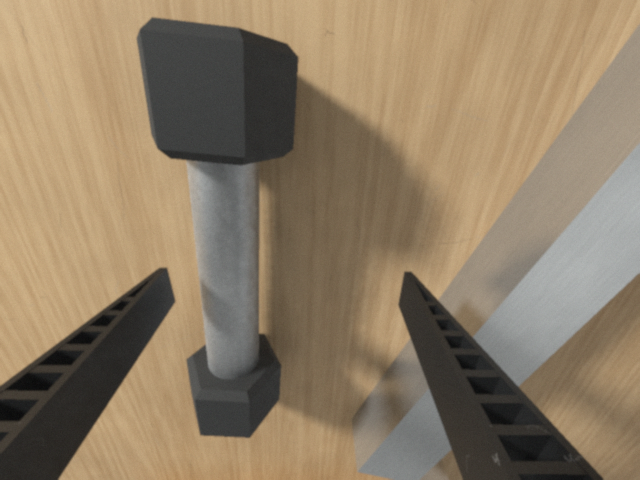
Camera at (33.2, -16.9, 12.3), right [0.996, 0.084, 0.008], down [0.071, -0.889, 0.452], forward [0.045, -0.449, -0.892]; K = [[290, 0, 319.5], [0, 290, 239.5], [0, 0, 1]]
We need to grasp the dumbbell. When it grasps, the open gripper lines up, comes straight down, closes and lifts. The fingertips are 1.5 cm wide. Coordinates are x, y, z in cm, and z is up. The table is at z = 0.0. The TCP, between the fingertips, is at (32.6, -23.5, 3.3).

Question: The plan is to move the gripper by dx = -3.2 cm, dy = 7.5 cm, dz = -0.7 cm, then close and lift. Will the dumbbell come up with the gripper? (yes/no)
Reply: no

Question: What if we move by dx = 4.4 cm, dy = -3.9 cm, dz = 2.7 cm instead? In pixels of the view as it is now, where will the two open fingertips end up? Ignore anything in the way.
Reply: (278, 427) and (515, 429)
